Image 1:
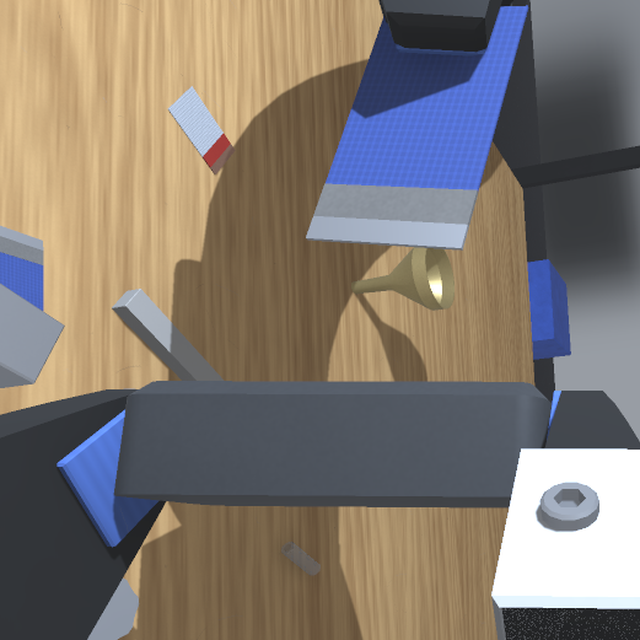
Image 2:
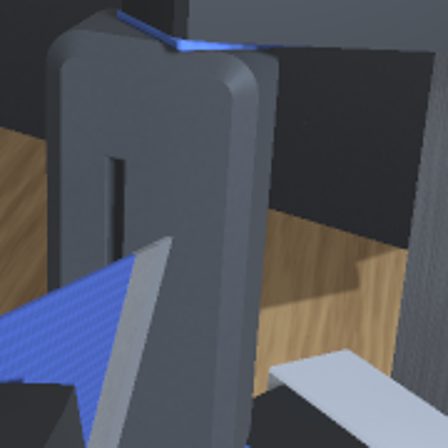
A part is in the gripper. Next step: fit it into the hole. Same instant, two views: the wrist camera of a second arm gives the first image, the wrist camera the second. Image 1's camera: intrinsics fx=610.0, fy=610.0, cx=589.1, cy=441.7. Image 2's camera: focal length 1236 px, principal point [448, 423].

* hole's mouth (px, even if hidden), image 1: [387, 402]
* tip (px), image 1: [381, 244]
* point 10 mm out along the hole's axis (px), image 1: [391, 342]
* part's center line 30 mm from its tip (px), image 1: [431, 84]
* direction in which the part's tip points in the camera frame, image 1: [-0.19, 0.95, -0.25]
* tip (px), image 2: [138, 357]
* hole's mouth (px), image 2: [113, 271]
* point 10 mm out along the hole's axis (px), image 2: [88, 304]
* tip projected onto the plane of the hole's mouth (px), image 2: [188, 276]
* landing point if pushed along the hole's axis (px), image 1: [371, 388]
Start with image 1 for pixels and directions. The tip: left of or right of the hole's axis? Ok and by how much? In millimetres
left, 2 mm
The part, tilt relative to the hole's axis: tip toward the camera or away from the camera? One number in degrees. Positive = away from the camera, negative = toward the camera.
-2
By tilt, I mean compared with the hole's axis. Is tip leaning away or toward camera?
toward
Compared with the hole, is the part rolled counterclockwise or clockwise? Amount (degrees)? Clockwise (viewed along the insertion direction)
clockwise, 10 deg
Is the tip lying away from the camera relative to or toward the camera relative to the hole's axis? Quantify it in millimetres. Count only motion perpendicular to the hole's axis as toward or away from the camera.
toward, 9 mm
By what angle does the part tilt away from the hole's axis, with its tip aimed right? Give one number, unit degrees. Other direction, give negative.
-11
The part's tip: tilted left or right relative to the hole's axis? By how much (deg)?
left, 11 deg
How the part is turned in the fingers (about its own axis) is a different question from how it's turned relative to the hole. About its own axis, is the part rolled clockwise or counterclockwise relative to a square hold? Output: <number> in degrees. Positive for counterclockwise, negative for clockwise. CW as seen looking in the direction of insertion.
-18
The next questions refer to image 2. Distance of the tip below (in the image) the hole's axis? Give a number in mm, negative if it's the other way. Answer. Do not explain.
0
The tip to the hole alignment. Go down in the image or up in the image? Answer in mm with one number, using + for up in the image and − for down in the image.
0
